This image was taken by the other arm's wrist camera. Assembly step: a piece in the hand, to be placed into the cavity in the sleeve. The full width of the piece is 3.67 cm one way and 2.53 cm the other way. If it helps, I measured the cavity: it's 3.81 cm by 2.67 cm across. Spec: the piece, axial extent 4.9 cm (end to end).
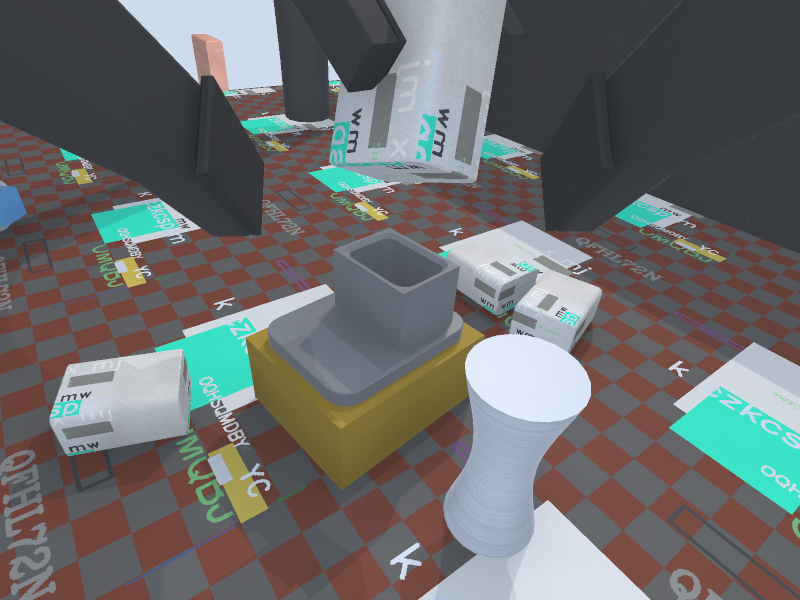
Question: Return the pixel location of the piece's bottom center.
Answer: (400, 173)
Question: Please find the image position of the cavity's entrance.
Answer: (395, 257)
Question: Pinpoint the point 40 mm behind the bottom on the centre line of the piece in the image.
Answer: (423, 22)
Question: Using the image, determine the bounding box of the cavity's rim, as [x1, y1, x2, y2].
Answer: [345, 232, 447, 286]
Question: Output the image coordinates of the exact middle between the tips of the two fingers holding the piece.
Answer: (442, 61)
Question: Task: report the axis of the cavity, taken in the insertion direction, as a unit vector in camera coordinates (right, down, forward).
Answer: [-0.05, 0.81, 0.58]
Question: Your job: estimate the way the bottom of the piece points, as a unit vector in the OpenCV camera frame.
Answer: [-0.15, 0.98, 0.09]
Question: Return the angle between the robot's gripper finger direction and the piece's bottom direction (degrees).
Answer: 38 degrees
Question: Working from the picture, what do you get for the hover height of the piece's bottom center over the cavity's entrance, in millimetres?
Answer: 61.5 mm
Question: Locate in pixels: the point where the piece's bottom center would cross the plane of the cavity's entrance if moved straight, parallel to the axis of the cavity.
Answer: (390, 344)
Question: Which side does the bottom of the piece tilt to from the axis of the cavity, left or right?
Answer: left
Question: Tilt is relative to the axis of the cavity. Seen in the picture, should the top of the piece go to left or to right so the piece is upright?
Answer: left
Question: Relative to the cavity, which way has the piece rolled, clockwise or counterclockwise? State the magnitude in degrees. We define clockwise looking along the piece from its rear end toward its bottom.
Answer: clockwise, 1 degree
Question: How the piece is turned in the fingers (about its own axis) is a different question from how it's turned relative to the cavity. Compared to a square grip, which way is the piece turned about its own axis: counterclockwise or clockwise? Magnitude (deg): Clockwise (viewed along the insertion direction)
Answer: counterclockwise, 7 degrees
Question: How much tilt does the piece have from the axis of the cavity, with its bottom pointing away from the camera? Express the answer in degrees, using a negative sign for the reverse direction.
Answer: -30
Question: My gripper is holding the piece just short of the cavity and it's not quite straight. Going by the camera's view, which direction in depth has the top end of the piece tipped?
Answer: Away from the camera
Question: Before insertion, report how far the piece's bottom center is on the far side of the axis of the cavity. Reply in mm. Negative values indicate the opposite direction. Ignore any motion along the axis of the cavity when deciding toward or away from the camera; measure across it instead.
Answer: -59.3
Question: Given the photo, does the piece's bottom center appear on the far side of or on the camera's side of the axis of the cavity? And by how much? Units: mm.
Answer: camera's side, 59.3 mm
